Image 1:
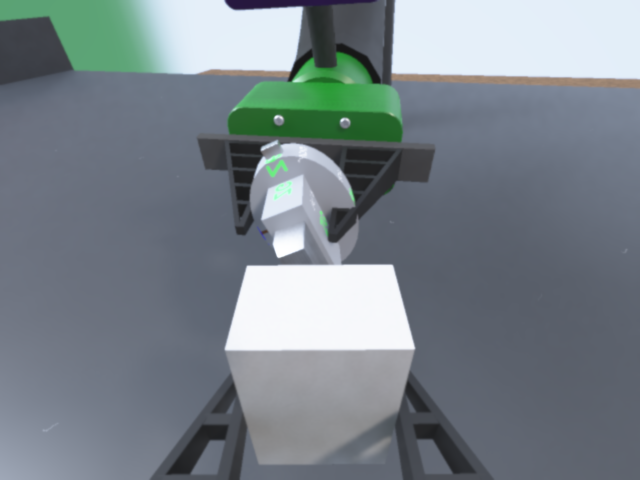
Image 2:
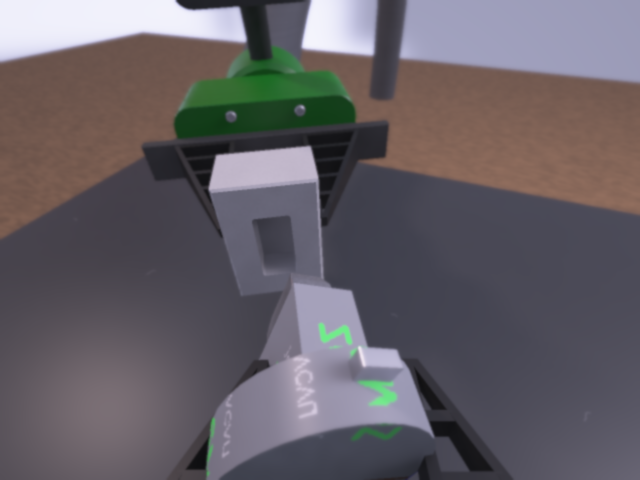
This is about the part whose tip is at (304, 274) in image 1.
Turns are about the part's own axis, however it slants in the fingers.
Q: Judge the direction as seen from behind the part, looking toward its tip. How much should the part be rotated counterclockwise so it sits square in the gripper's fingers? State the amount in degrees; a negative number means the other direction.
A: 23
